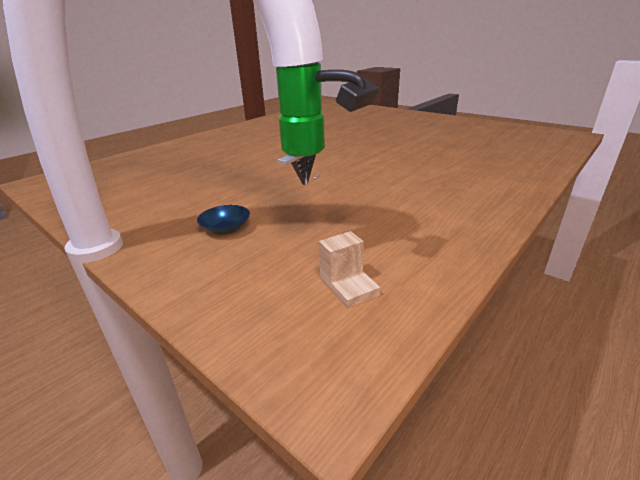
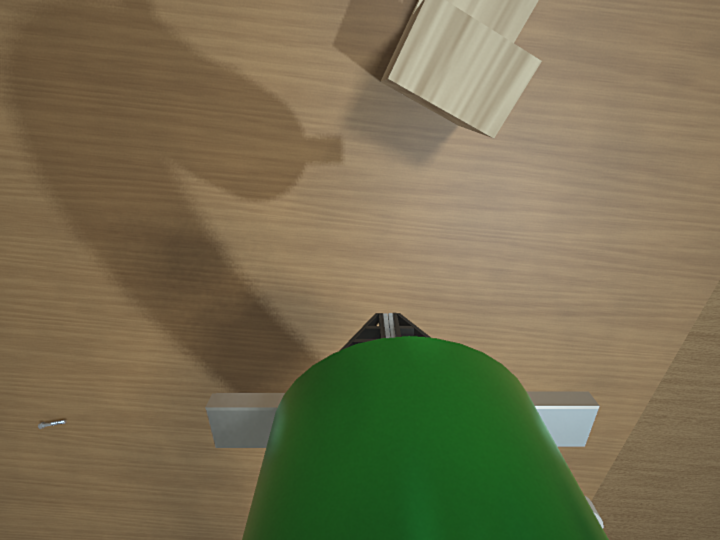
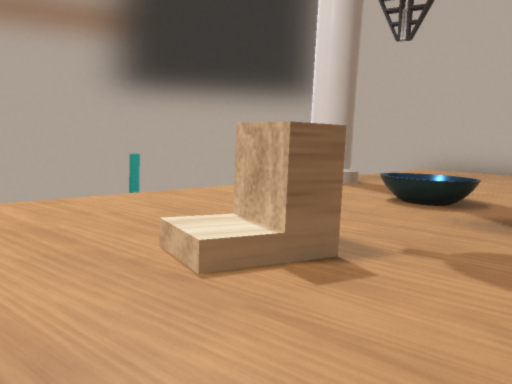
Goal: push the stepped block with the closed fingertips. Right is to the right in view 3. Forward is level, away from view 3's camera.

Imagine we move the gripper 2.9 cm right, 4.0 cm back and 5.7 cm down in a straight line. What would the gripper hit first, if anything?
Nothing
